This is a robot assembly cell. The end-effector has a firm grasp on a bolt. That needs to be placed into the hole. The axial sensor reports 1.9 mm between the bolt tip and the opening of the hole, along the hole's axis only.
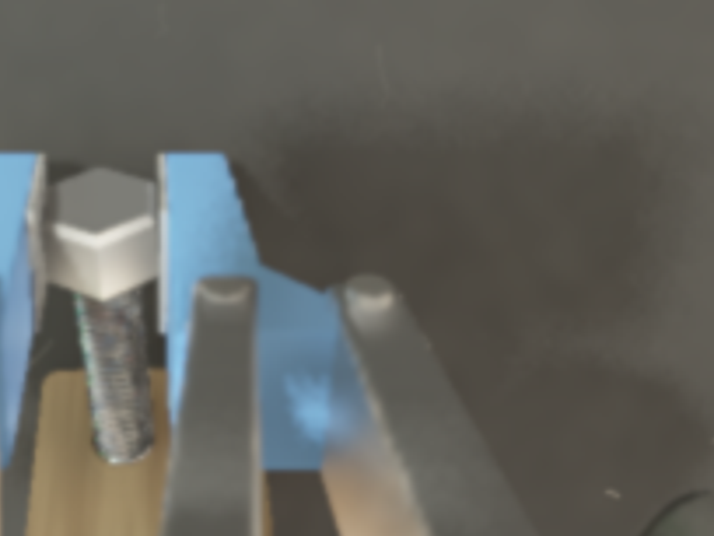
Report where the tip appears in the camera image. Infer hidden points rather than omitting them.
(125, 442)
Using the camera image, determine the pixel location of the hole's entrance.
(123, 439)
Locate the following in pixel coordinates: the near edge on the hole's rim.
(124, 464)
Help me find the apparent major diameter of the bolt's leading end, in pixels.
58 px
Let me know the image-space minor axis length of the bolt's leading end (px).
45 px
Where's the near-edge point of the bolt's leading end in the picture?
(125, 465)
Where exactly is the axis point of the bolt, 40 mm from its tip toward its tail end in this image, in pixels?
(104, 254)
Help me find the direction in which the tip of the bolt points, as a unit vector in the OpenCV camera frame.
[0.07, 0.78, 0.62]
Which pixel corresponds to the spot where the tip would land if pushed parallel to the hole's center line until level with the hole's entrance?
(125, 450)
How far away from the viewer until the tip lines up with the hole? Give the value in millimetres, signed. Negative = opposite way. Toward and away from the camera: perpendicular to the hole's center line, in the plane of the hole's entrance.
2.2
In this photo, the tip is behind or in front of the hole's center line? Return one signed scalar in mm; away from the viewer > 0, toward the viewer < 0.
-2.2
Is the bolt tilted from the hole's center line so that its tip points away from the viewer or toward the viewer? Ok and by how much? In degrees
away, 1°
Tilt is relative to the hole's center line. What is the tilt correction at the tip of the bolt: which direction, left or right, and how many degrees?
Left, 3°
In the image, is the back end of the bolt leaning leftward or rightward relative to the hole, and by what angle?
Leftward, 3°
